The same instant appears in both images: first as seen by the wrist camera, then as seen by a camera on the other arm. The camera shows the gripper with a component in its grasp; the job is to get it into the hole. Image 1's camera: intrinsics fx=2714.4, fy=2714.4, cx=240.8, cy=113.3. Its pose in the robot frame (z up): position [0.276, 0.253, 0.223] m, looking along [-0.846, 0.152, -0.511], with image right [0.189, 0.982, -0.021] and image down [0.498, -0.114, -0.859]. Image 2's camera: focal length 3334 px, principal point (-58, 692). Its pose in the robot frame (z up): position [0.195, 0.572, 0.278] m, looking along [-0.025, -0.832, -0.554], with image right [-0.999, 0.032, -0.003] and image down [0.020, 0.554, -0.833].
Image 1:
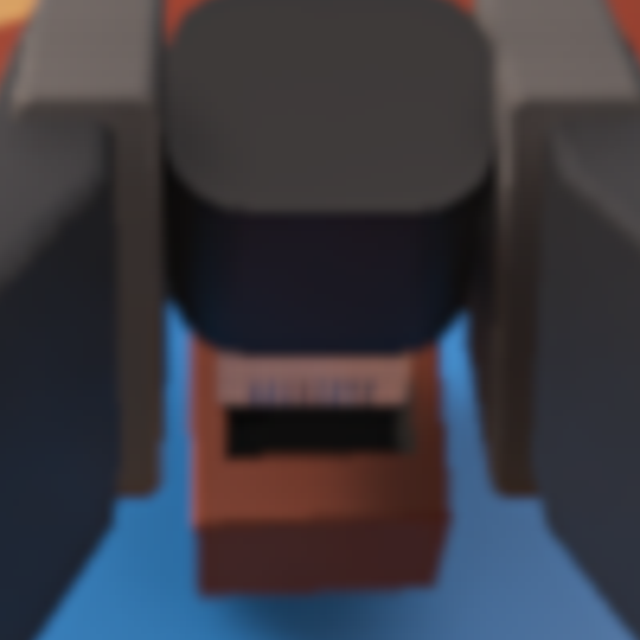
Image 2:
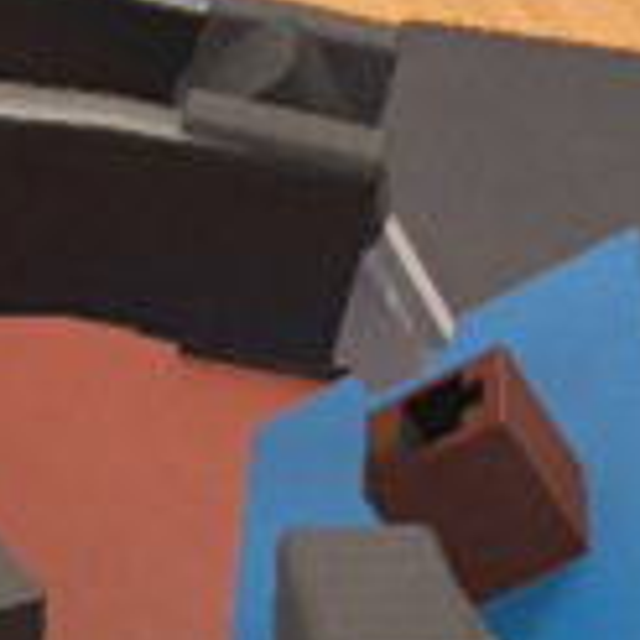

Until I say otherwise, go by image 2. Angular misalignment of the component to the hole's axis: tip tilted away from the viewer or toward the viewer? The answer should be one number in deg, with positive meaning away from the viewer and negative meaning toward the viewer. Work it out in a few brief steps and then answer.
If it were straight, the component would be seen about 67° from end-on
It's seen about 65° from end-on
Its rear end leans 67 - 65 = 2° toward the viewer, so its tip points away from the viewer
=> 2

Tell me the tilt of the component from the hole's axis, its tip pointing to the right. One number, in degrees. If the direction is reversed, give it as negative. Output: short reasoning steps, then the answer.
Tip at (402, 356)
30 mm back along its center line: (257, 108)
If it were straight, that would be at (241, 115)
The difference has a component of 16.4 px to the right
At about 10.68 px/mm, that's 16.4 / 10.68 = 1.5 mm
Its rear end leans asin(1.5 / 30) = 3° that way, so its tip points to the left
=> -3
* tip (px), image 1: (310, 356)
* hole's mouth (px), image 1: (317, 402)
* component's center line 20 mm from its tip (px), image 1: (320, 216)
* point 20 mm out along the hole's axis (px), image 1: (326, 291)
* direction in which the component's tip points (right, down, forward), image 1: [-0.01, 0.47, 0.88]
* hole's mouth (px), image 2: (430, 415)
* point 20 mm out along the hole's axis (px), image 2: (326, 259)
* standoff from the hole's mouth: 6.9 mm
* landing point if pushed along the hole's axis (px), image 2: (437, 408)
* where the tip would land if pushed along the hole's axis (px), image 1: (307, 392)
